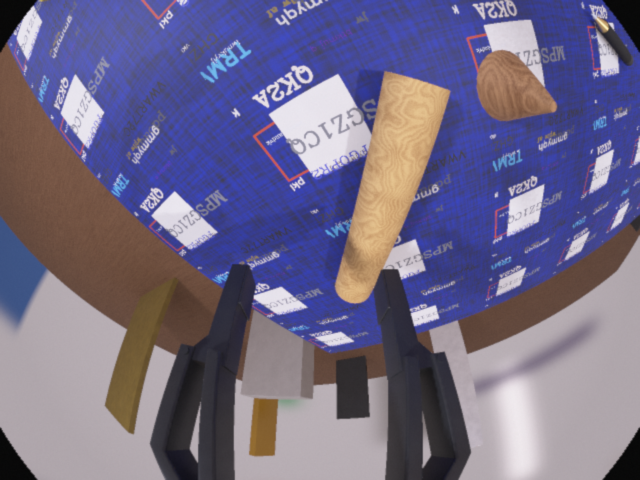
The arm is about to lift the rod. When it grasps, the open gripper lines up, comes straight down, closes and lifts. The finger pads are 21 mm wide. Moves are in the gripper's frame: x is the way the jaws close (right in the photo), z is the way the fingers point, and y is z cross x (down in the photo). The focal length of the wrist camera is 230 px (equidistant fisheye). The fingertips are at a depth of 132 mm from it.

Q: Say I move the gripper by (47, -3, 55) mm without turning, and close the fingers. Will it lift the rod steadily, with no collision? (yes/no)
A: yes
